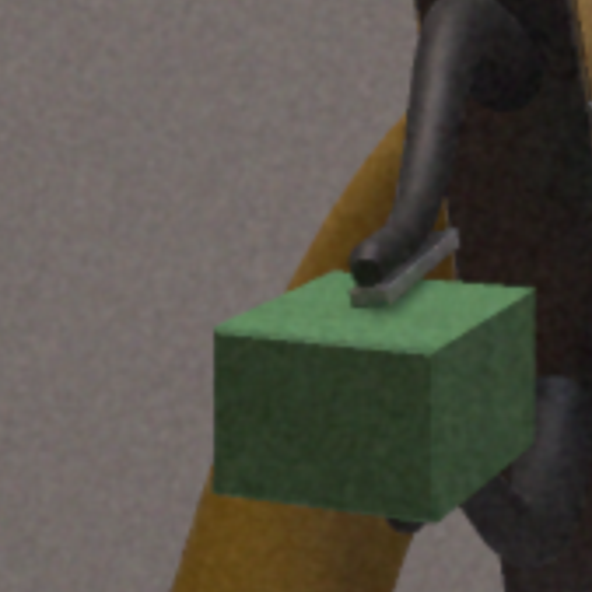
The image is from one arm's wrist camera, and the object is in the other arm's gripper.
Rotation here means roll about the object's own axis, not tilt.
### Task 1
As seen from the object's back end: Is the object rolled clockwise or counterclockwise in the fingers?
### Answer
Counterclockwise
